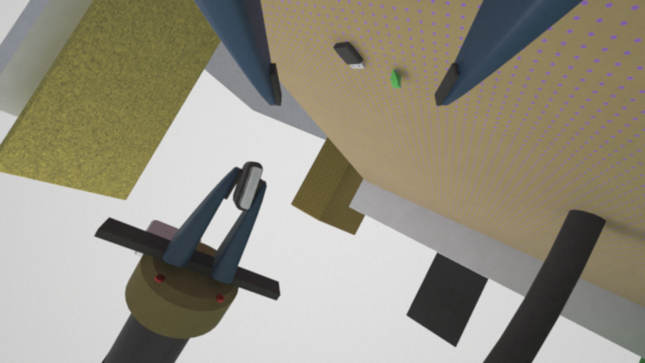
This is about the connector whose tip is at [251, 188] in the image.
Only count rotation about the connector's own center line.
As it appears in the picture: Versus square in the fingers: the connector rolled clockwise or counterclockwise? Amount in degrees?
Counterclockwise, 9°
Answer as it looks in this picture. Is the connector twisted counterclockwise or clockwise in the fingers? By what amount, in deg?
Counterclockwise, 9°
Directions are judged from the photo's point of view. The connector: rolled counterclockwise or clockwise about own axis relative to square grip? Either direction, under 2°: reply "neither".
Counterclockwise
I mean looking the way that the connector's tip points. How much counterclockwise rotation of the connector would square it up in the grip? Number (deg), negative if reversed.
9
